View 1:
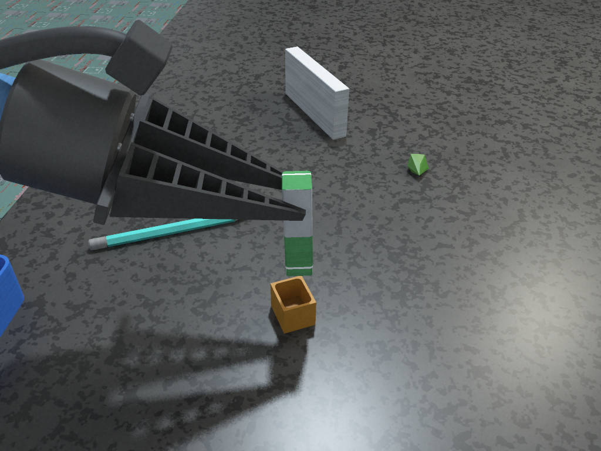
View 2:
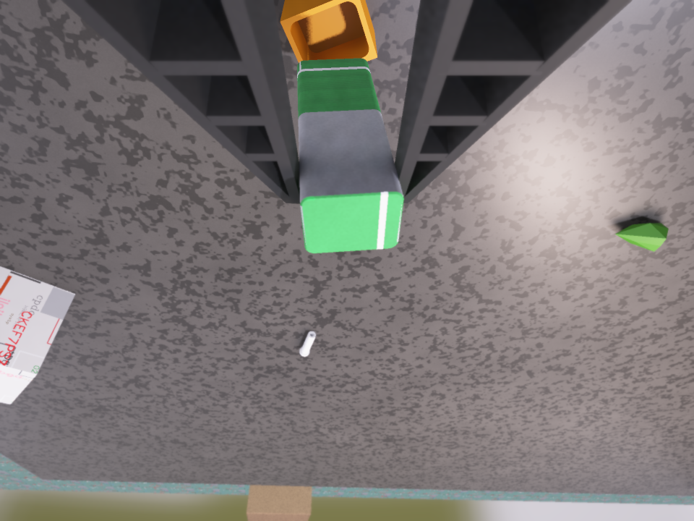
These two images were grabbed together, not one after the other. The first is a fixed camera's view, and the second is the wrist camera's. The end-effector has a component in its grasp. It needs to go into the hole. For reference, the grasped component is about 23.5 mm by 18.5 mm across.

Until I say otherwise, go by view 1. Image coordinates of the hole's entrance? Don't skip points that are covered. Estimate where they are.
x=292, y=292
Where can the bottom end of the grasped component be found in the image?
x=299, y=265
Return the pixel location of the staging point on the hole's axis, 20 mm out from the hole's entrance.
x=292, y=272
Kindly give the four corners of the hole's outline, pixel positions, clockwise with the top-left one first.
x=273, y=284, x=300, y=277, x=312, y=301, x=285, y=308
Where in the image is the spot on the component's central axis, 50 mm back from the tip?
x=297, y=204
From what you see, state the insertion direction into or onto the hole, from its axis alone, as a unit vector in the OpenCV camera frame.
[-0.01, 0.78, 0.63]
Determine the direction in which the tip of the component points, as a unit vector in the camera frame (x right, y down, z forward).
[0.02, 0.82, 0.57]
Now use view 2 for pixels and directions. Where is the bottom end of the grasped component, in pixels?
x=333, y=86
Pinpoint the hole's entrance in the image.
x=330, y=40
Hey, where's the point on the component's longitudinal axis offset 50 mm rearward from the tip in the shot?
x=345, y=177
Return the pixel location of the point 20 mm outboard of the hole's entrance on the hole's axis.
x=329, y=65
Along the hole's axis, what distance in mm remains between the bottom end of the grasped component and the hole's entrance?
25.6 mm
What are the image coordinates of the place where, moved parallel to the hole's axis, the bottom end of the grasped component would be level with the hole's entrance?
x=333, y=51
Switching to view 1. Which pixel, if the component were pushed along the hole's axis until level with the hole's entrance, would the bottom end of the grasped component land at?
x=298, y=291
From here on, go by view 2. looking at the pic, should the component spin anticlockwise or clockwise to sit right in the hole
anticlockwise
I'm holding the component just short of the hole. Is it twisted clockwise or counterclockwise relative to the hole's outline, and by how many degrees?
Clockwise, 20 degrees.
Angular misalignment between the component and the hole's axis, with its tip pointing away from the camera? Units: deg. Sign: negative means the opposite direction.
2
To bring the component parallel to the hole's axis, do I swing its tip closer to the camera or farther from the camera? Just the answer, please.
Closer
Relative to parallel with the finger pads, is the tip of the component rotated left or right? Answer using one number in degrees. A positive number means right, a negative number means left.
-5
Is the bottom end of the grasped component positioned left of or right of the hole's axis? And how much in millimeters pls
Right, 1.5 mm
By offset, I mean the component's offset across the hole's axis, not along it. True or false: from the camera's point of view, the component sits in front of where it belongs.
False
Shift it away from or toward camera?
Toward
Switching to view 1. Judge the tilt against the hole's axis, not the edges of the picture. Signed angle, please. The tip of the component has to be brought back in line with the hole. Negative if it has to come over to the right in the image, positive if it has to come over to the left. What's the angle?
2°
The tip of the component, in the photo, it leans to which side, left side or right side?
right
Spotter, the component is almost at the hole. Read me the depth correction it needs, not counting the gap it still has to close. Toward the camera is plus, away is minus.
+1.3 mm
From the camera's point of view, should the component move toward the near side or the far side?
Toward the near side.
